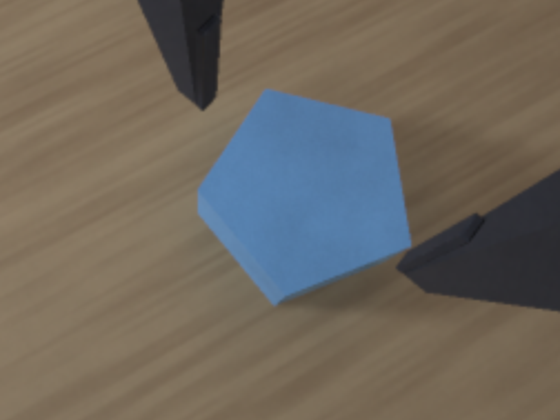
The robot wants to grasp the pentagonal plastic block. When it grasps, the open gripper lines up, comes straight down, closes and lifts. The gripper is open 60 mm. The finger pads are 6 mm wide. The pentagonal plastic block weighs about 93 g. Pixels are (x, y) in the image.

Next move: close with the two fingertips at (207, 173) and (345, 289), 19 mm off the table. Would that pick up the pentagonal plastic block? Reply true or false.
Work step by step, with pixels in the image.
Way in: clear.
The fingers overlap it by 14 mm from their tips.
Width at the pads: 53 mm
Once gripped, the pads press on it about 20° from head-on.
Weight: about 93 g
Center of mass: (302, 197), 16 mm horizontally from the middle of where it's gripped
The pads can hold that.
Answer: true
